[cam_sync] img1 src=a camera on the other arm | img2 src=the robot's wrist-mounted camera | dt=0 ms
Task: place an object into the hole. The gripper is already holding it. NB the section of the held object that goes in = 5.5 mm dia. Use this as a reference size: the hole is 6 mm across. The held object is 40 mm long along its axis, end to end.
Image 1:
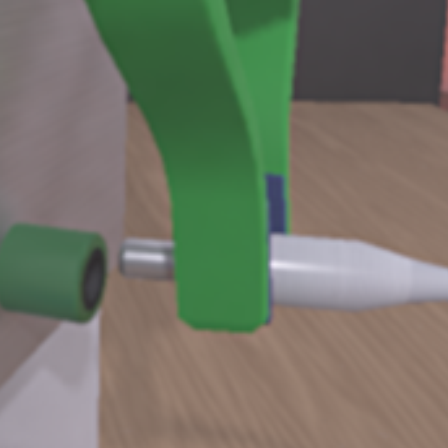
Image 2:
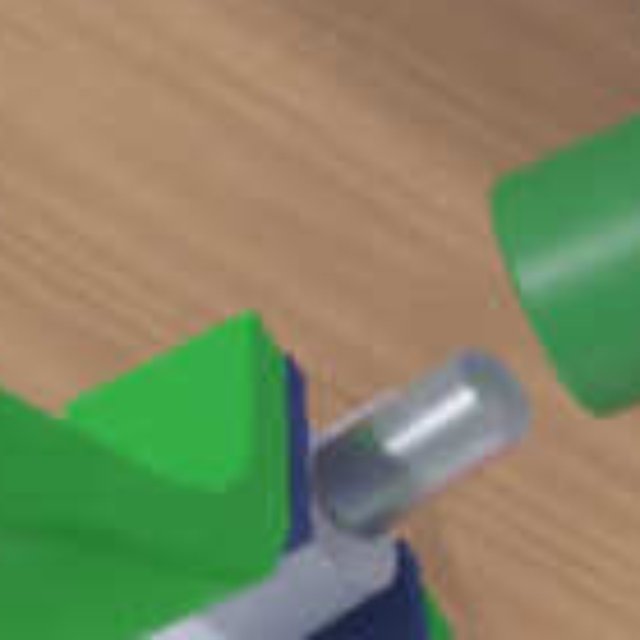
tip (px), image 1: (120, 257)
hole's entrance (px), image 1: (93, 279)
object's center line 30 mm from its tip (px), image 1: (338, 275)
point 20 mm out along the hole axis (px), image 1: (236, 301)
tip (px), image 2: (507, 386)
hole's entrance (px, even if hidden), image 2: (544, 300)
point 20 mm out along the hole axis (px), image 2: (196, 453)
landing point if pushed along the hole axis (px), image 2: (564, 361)
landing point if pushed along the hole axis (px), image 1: (99, 254)

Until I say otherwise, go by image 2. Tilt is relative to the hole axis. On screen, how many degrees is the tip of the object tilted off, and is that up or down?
10°, up

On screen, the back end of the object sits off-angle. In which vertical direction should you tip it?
Up

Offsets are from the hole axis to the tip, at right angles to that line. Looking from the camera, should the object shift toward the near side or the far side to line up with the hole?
Far side

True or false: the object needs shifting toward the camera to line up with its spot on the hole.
False

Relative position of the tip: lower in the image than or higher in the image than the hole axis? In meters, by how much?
lower, 0.0031 m

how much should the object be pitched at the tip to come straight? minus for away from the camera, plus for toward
-6°

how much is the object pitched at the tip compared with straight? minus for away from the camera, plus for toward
+6°
